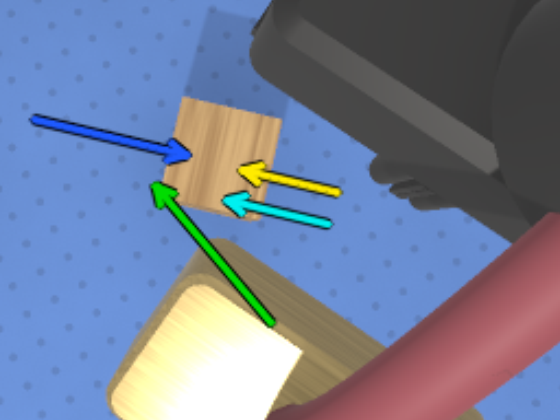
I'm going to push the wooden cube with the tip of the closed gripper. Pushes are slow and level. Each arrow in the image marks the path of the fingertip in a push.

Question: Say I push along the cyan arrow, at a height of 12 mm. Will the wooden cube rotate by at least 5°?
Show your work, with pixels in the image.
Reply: The push goes from (328, 224) to (227, 200).
In the image, it goes mostly left.
The center of mass is at (217, 161).
The push's line passes below the center of mass.
Pushing left, below the center of mass, turns it clockwise.
Answer: Yes.
